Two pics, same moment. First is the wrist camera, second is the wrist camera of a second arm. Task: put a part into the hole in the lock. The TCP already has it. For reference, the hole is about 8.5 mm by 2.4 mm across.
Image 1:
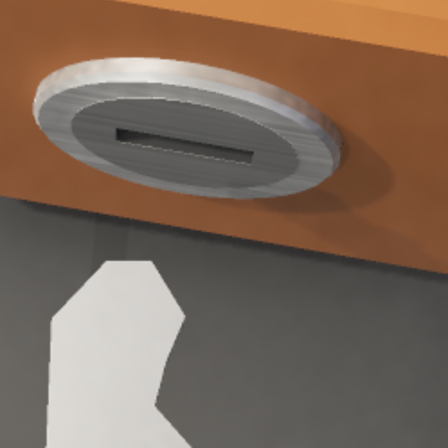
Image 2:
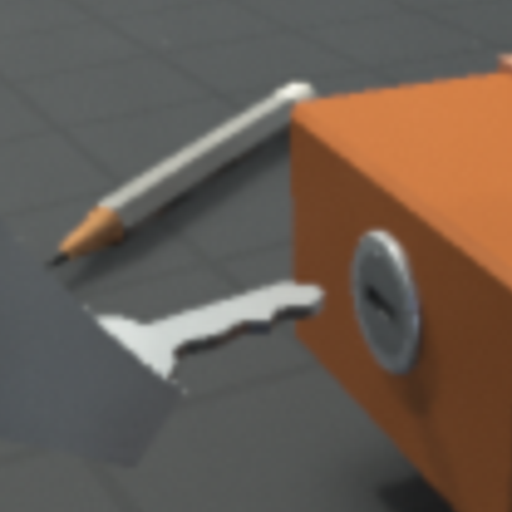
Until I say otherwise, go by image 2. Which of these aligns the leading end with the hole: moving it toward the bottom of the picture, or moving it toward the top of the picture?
down
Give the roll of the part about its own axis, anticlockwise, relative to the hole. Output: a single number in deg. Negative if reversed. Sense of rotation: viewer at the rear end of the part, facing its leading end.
0
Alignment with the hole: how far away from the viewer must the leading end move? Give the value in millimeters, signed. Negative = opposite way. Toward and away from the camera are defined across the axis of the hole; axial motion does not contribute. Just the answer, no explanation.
0
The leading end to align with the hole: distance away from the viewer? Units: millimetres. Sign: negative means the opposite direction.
0
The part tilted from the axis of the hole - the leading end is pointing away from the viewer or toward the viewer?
away
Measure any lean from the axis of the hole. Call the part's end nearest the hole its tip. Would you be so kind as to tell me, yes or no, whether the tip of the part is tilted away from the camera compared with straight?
Yes
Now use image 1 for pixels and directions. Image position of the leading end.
x=128, y=266
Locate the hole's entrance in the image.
x=184, y=145
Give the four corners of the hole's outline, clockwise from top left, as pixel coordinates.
x=115, y=127, x=254, y=150, x=250, y=164, x=116, y=140
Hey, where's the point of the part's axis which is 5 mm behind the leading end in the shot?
x=128, y=360
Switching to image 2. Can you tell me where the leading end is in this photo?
x=318, y=295
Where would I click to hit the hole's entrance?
x=381, y=304
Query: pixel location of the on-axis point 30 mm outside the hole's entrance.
x=164, y=354
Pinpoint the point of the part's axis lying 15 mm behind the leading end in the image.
x=218, y=327
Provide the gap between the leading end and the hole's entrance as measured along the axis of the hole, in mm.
8
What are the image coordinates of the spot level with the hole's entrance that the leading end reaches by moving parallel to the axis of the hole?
x=375, y=283
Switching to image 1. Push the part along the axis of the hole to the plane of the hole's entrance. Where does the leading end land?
x=155, y=127
